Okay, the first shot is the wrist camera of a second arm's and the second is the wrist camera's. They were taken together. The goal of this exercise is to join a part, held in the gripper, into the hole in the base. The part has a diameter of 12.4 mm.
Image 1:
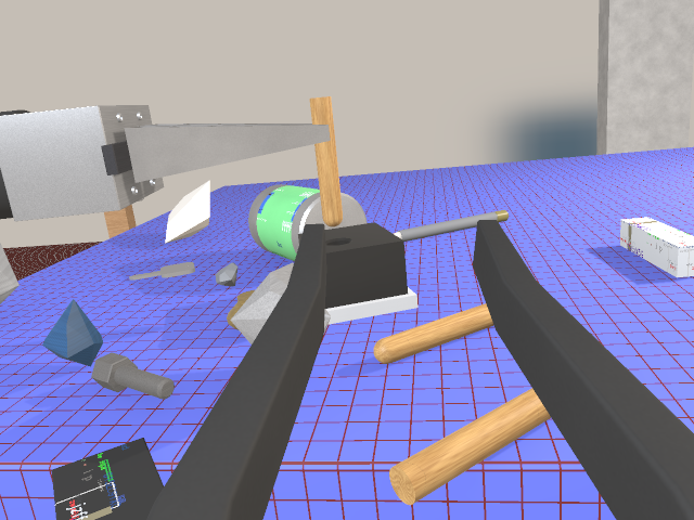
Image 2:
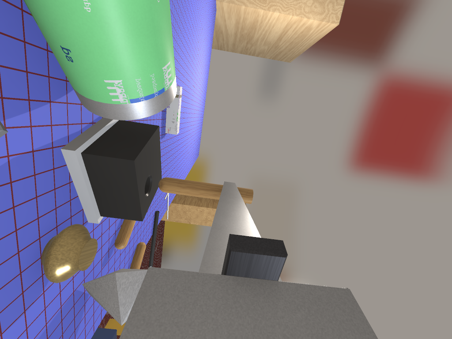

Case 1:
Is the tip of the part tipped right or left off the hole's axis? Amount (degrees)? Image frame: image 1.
0°
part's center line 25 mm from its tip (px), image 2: (189, 188)
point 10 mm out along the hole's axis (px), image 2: (160, 187)
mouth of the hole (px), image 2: (148, 185)
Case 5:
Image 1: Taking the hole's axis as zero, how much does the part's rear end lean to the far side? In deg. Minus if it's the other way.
0
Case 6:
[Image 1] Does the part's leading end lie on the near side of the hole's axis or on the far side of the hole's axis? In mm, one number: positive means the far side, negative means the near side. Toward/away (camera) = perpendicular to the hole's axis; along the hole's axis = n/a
3.9
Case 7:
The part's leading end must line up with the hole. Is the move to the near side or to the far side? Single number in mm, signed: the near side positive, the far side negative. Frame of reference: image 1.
3.9
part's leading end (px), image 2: (158, 183)
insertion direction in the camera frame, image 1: [0.10, 0.96, 0.27]
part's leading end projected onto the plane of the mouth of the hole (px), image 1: (335, 240)
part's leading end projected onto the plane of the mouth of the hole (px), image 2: (147, 182)
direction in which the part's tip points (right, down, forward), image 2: [-0.99, -0.14, -0.07]
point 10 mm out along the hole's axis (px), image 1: (336, 225)
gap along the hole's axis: 8.8 mm
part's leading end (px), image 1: (333, 226)
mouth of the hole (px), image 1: (337, 241)
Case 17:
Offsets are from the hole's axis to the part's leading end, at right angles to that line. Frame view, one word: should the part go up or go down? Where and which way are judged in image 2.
down
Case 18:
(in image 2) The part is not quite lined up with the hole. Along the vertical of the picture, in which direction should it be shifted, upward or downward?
Downward
